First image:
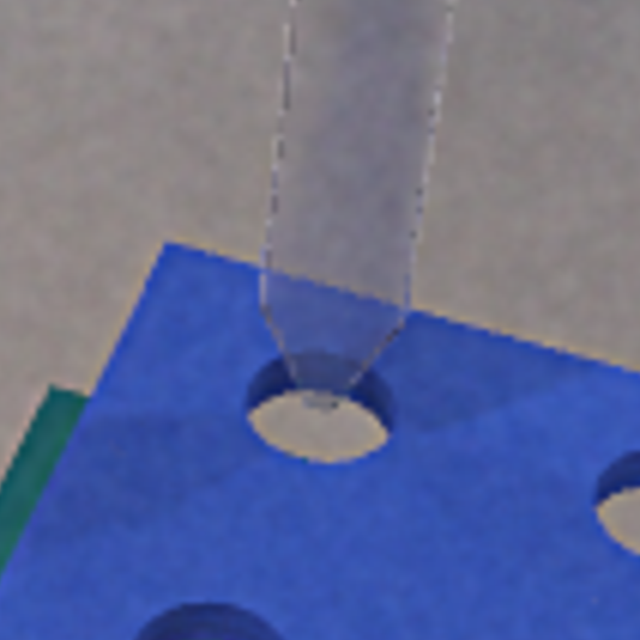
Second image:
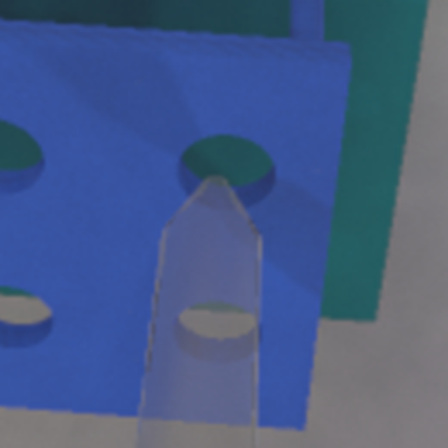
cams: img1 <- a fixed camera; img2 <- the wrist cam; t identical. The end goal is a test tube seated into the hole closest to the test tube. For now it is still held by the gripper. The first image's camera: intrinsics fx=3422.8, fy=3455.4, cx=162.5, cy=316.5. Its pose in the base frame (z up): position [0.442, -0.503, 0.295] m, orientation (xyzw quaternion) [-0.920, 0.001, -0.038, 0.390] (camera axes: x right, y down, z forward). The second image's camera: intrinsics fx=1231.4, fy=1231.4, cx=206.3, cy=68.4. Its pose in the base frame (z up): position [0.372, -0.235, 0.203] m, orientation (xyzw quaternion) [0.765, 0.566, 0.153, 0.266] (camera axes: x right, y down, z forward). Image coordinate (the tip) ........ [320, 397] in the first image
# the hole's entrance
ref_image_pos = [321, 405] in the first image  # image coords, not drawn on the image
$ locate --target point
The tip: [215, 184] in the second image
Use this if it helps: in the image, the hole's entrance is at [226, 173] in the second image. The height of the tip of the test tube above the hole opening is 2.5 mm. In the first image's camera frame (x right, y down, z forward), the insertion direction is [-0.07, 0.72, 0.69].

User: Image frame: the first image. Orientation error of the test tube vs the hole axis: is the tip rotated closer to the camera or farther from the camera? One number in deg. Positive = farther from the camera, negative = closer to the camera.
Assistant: -1
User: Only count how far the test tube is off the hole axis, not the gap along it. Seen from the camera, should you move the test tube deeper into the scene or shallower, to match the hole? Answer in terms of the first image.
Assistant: Deeper
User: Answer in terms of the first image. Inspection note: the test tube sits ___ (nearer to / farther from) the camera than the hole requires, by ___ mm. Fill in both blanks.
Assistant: Nearer to, 1.4 mm
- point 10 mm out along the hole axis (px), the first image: [332, 329]
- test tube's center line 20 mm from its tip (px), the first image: [341, 237]
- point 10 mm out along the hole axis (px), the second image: [222, 220]
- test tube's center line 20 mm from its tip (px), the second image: [208, 284]
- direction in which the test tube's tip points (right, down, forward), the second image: [0.06, -0.57, 0.82]
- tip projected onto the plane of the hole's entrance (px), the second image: [216, 173]
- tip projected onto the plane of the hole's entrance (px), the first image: [318, 416]
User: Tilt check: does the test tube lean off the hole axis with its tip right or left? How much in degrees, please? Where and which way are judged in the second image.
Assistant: 1° left
